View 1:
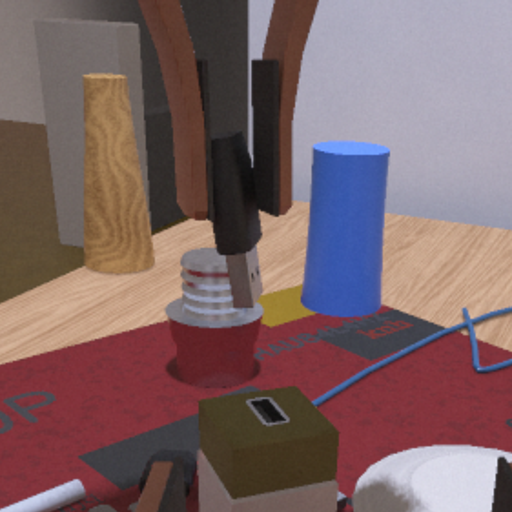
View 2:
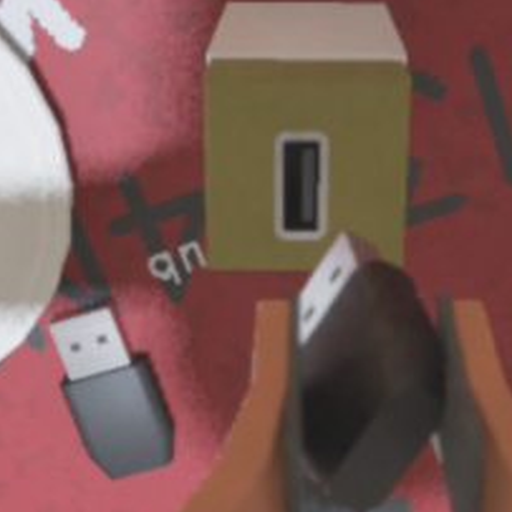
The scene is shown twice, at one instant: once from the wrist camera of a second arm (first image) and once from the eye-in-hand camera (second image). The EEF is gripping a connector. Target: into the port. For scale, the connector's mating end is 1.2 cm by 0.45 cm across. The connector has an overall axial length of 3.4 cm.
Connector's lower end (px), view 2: (332, 280)
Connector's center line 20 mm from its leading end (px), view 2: (360, 371)
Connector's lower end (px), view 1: (249, 300)
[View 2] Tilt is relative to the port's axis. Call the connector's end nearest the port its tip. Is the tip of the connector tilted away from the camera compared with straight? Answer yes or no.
no
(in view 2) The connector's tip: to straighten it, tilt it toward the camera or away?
Away, by 7°.
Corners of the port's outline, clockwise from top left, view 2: (283, 139), (320, 139), (318, 232), (282, 231)
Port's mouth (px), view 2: (301, 186)
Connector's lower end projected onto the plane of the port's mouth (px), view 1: (248, 406)
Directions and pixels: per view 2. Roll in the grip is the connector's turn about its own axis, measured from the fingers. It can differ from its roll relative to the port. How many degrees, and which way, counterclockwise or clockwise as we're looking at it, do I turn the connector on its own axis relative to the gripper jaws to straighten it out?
32 degrees counterclockwise
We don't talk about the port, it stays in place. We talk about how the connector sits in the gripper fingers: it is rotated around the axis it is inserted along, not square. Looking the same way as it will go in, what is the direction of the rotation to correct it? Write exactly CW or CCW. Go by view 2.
CCW
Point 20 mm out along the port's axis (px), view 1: (269, 330)
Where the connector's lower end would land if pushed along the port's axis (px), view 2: (328, 212)
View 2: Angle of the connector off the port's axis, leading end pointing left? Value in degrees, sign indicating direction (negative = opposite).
7
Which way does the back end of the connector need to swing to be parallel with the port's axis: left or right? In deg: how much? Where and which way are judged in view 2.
7 degrees left
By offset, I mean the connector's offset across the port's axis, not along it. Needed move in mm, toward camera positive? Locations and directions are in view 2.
3.6 mm
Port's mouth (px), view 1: (267, 410)
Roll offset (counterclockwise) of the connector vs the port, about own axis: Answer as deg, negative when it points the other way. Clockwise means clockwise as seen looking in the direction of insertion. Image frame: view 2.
-31
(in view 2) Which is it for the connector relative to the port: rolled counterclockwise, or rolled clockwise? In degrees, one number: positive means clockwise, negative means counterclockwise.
31
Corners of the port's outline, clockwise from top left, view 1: (249, 401), (267, 398), (286, 420), (267, 423)
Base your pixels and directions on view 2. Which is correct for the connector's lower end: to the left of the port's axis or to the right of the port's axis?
Right
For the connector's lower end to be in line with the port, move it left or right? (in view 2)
Left
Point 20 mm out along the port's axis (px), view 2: (301, 233)
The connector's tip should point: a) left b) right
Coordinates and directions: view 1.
a
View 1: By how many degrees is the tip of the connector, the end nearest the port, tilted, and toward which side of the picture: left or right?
9° to the right
